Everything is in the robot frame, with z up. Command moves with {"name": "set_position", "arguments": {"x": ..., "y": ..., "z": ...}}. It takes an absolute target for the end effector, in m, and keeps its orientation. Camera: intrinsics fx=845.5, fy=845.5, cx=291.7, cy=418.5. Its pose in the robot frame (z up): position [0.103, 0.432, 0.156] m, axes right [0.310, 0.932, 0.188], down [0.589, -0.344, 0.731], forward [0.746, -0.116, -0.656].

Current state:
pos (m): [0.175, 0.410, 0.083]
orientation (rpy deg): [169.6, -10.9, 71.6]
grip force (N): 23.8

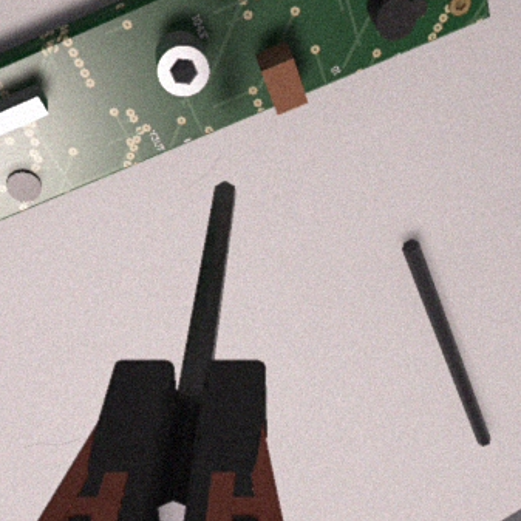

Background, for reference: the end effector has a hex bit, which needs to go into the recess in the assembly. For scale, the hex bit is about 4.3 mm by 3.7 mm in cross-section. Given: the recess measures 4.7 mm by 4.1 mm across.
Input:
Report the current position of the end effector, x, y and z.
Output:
[0.175, 0.410, 0.083]
